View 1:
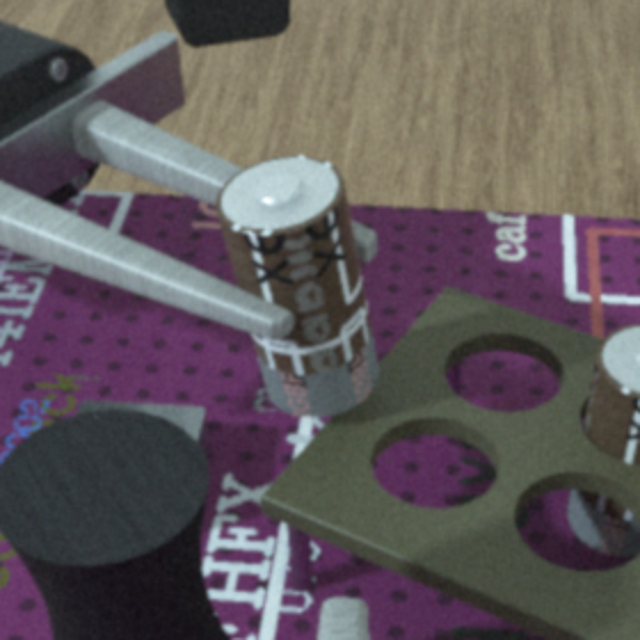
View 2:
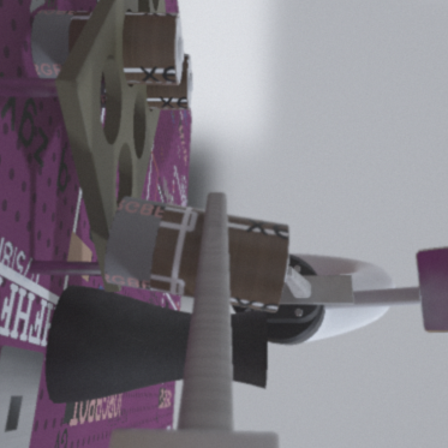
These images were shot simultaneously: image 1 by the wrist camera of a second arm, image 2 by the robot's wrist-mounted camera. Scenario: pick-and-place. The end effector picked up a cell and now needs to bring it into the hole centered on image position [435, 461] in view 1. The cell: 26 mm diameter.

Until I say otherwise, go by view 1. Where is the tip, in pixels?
(322, 378)
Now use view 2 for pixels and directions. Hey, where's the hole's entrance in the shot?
(125, 181)
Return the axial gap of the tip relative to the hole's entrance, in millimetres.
4.3 mm
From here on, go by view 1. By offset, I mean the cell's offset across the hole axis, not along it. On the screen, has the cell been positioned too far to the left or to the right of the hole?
It has been positioned too far to the left.
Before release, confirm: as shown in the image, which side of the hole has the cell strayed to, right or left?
Left
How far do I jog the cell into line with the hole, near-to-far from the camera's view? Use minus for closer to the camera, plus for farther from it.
-22.2 mm
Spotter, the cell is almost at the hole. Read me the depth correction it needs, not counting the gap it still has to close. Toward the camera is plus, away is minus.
+22.2 mm
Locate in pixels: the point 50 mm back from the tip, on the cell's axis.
(279, 192)
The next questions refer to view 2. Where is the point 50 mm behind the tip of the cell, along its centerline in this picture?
(281, 267)
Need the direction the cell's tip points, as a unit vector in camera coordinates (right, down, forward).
[-0.99, -0.17, 0.02]
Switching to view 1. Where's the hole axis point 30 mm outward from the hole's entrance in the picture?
(441, 354)
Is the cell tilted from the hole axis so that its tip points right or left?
Right
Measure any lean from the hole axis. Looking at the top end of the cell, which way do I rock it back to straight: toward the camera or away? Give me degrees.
Away from the camera, 2.2°
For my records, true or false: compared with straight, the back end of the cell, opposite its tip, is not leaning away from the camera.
True
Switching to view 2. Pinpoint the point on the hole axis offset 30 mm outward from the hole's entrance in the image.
(208, 183)
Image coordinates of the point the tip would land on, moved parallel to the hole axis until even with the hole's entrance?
(102, 238)
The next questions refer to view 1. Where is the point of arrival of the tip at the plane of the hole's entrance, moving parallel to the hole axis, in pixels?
(323, 392)
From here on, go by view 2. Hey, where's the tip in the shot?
(117, 238)
